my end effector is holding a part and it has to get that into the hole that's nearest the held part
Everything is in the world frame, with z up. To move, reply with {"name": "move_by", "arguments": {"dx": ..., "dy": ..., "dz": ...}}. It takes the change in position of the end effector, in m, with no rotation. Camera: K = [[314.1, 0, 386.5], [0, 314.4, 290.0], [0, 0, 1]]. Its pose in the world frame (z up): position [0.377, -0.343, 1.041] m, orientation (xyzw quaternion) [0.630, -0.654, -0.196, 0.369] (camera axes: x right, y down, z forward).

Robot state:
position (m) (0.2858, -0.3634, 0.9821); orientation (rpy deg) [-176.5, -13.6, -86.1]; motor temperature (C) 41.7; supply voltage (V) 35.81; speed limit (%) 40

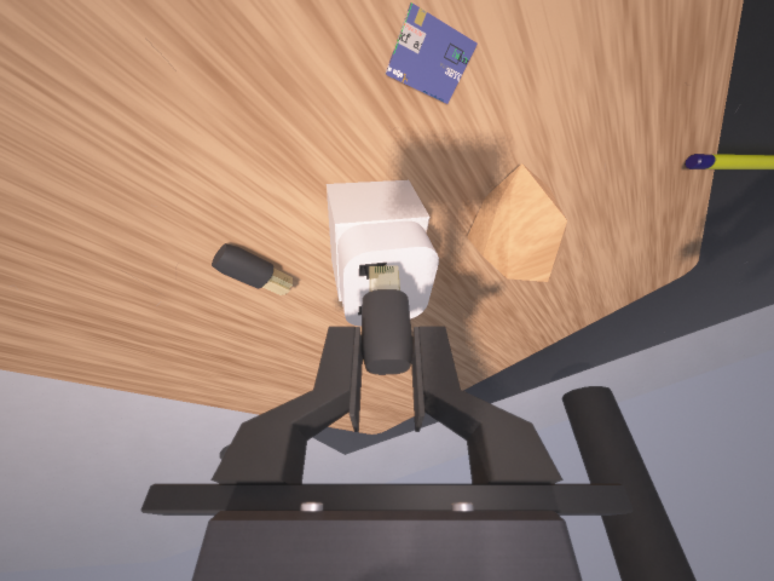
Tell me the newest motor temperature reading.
41.7 C

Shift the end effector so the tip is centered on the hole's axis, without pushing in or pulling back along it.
{"name": "move_by", "arguments": {"dx": -0.0030, "dy": 0.0037, "dz": 0.0000}}
